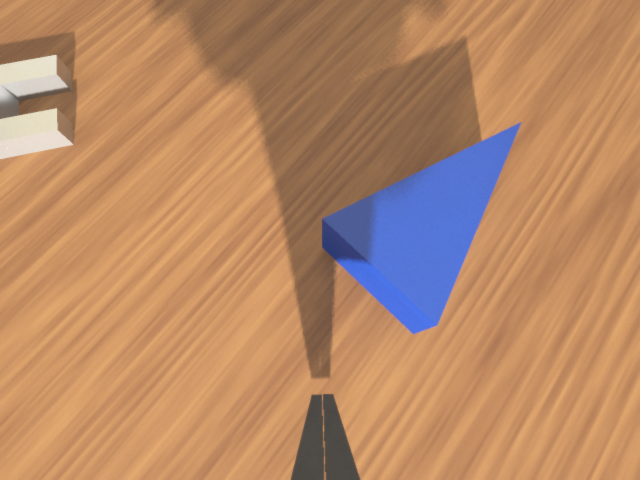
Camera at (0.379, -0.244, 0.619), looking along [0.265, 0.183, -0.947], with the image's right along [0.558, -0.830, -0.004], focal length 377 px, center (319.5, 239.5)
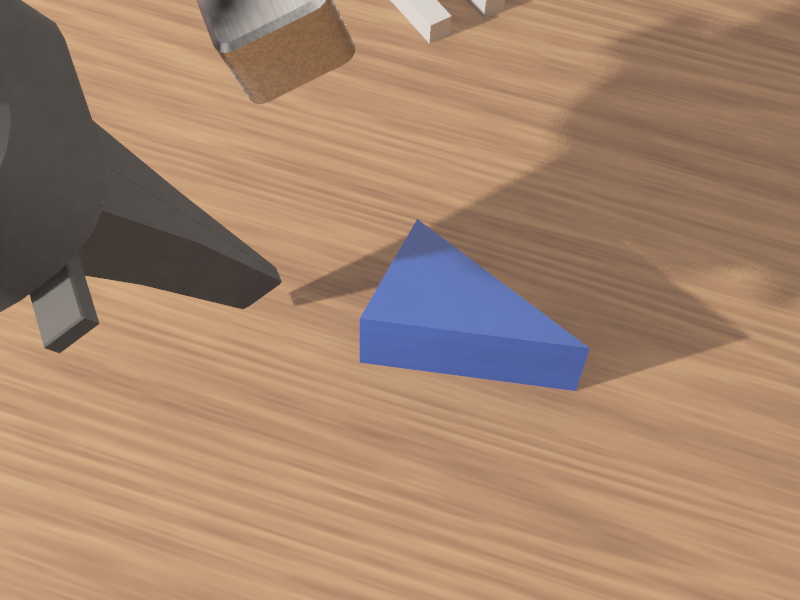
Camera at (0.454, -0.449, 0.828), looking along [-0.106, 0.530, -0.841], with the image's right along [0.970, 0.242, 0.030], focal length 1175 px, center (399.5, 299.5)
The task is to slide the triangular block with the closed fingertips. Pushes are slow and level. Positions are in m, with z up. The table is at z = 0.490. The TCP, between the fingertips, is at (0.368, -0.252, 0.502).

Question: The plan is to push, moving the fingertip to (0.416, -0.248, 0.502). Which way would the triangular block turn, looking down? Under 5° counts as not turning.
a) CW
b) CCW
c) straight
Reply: c

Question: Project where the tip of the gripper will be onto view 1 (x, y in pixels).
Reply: (396, 274)

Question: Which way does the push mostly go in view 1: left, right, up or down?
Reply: up

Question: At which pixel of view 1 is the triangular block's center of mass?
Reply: (418, 231)

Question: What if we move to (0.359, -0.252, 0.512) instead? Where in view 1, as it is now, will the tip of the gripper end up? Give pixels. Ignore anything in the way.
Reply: (302, 455)
